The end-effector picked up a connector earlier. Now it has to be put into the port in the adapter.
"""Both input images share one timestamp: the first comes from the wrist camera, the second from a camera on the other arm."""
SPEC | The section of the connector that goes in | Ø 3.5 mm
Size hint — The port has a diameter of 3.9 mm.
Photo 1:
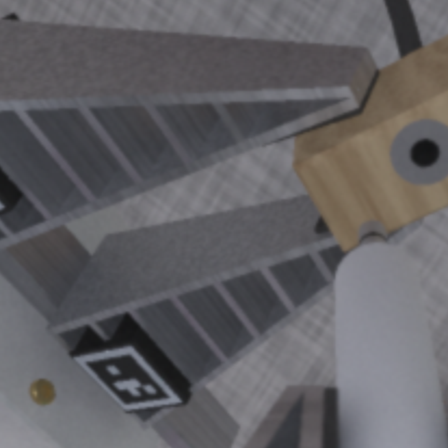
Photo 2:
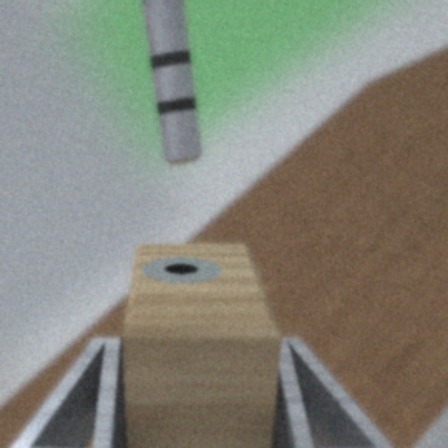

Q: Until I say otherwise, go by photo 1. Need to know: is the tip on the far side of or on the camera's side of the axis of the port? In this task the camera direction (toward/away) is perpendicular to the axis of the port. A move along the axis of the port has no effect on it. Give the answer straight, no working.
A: Far side
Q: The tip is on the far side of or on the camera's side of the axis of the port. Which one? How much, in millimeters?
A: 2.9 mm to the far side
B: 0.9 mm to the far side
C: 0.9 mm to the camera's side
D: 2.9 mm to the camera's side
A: A
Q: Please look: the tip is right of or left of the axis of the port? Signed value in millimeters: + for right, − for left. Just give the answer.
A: -7.1
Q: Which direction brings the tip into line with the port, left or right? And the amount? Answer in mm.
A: 7.1 mm right
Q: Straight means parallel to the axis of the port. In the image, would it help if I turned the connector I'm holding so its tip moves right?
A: Yes
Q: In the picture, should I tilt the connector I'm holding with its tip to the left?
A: No
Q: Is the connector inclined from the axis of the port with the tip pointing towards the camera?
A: No
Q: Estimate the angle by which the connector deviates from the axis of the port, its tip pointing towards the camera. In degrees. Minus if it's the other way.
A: -10
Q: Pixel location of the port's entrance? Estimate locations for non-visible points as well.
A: (424, 153)
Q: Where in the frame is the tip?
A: (371, 232)
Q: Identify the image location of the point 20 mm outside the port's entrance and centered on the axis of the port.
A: (433, 243)
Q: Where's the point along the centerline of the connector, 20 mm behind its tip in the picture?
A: (379, 308)
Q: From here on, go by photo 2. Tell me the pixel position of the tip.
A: (184, 163)
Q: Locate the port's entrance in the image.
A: (181, 269)
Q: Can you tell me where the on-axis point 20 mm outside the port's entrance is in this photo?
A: (183, 64)
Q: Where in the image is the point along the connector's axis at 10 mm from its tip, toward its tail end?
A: (167, 36)
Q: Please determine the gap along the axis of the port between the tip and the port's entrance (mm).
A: 12.5
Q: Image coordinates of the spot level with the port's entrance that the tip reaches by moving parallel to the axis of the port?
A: (182, 293)
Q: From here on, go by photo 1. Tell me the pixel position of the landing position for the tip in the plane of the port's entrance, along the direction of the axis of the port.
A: (371, 178)
